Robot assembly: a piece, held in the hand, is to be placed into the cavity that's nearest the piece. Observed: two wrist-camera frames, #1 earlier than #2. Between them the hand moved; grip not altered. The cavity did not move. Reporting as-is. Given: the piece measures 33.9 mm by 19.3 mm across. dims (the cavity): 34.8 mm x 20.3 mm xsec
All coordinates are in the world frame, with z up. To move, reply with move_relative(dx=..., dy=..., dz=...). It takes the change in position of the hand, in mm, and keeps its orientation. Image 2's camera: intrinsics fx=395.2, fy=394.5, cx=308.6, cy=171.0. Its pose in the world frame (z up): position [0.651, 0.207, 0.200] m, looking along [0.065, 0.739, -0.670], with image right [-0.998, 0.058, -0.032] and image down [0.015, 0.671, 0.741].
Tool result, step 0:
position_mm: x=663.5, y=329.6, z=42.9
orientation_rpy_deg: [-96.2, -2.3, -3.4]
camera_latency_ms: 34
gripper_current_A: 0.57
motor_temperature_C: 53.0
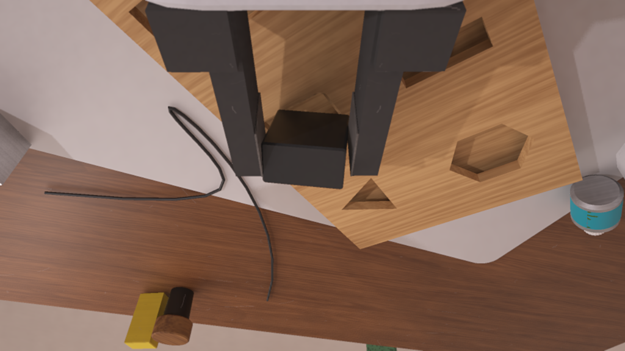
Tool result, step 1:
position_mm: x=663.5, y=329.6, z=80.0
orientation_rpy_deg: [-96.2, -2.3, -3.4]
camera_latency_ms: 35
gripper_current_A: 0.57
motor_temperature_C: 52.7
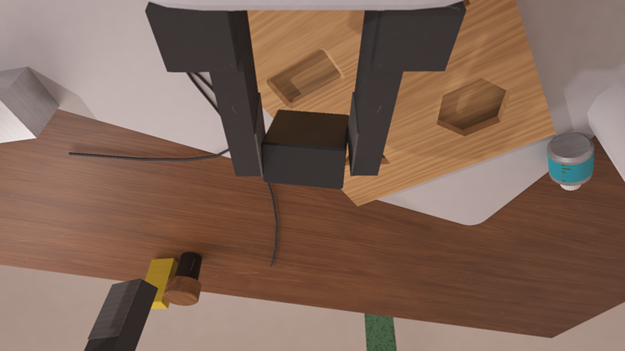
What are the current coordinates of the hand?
x=663.5, y=329.6, z=80.0
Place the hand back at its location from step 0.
move_relative(dx=0.0, dy=0.0, dz=-37.1)
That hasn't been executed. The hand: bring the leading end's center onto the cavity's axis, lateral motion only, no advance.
move_relative(dx=5.0, dy=0.2, dz=0.0)
